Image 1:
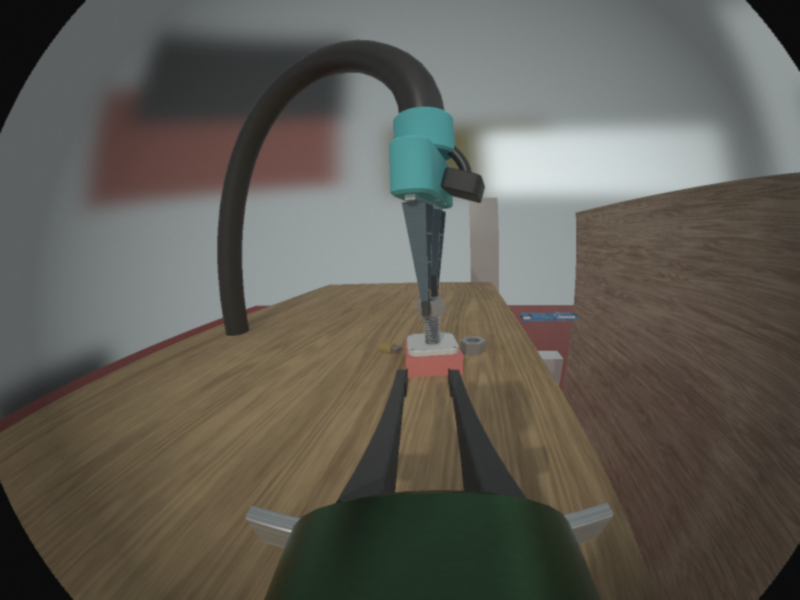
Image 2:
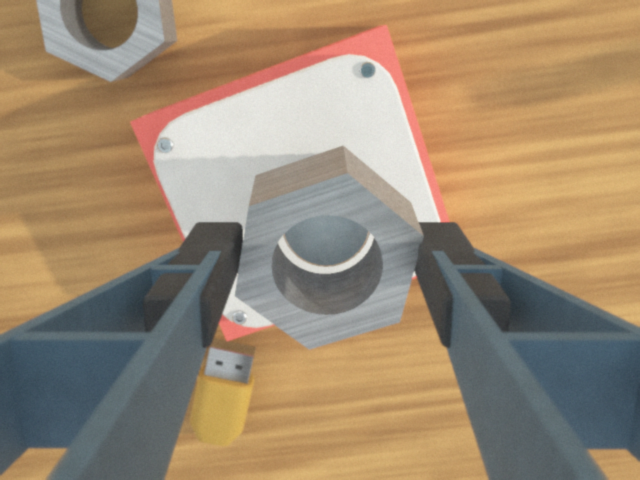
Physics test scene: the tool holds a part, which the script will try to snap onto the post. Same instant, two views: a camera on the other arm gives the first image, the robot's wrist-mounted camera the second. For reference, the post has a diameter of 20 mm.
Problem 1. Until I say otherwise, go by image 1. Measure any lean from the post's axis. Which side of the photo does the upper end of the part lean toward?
The left.
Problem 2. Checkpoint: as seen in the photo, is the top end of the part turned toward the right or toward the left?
left
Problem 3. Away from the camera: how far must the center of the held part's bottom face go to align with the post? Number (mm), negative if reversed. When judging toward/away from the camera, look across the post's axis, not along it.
-0.1
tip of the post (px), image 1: [431, 316]
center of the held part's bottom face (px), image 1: [431, 313]
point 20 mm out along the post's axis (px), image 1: [431, 300]
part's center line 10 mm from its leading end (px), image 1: [430, 305]
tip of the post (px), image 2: [326, 225]
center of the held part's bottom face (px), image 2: [325, 229]
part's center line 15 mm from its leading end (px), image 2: [327, 261]
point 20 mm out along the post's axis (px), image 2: [326, 254]
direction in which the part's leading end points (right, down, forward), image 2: [-0.01, -0.42, 0.91]
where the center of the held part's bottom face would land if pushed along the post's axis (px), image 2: [325, 224]
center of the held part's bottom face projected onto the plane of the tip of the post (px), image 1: [432, 316]
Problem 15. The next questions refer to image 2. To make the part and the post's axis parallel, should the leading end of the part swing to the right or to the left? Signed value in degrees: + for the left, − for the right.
-1
